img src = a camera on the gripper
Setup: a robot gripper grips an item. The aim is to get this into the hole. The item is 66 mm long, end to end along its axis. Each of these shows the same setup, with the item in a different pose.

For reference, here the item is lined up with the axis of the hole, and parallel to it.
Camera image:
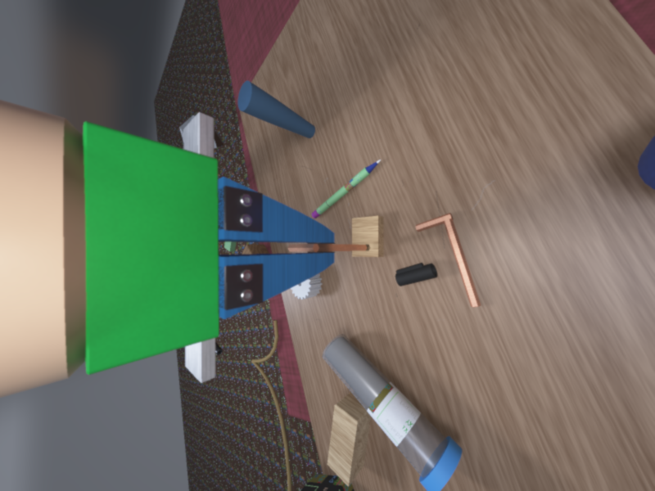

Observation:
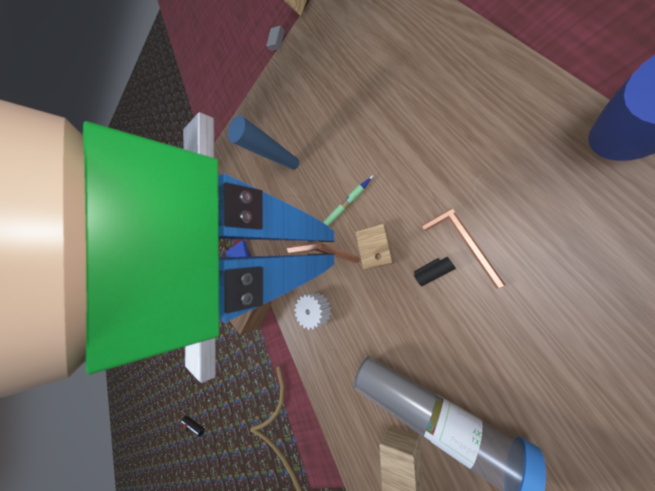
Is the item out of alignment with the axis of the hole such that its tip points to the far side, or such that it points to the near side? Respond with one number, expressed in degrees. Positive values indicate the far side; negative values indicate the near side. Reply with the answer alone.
-2
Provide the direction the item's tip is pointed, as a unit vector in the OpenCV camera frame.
[0.55, 0.19, 0.81]
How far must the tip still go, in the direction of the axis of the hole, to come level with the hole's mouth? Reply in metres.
Can't tell exactly at this size: probably 0.0020 to 0.0230 m. A closer look would settle it.
